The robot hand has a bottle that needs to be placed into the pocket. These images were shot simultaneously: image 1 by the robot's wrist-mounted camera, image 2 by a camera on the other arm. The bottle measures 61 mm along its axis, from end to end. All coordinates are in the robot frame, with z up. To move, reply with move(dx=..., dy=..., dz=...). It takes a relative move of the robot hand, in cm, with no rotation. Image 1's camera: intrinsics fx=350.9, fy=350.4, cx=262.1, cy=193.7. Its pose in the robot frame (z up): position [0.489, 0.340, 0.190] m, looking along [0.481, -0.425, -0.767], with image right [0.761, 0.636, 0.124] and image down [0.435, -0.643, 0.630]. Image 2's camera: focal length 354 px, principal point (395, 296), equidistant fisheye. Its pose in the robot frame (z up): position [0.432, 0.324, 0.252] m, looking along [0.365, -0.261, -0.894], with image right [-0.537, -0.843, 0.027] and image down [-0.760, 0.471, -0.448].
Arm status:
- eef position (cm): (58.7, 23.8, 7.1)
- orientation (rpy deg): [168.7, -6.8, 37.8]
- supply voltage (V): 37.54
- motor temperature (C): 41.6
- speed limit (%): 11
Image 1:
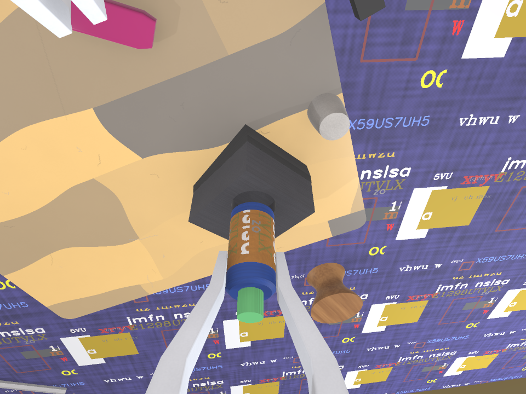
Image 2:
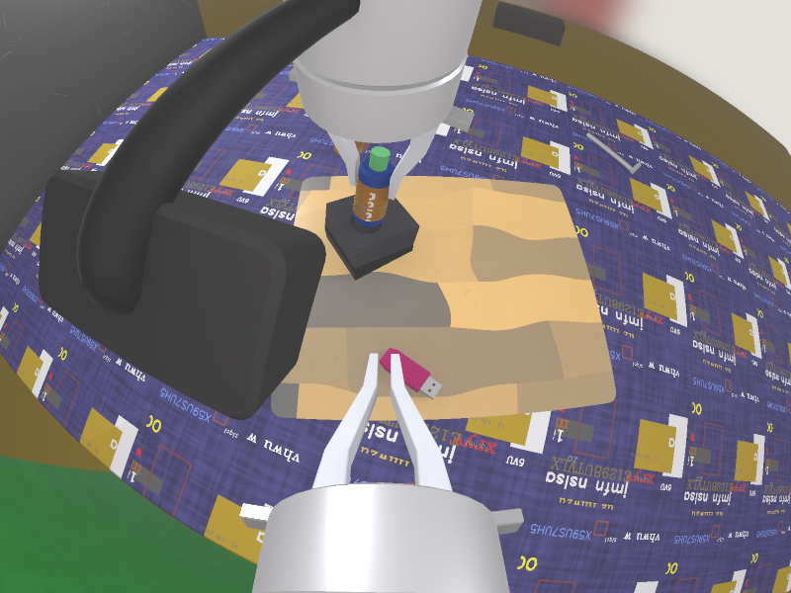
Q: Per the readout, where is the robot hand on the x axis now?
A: 58.7
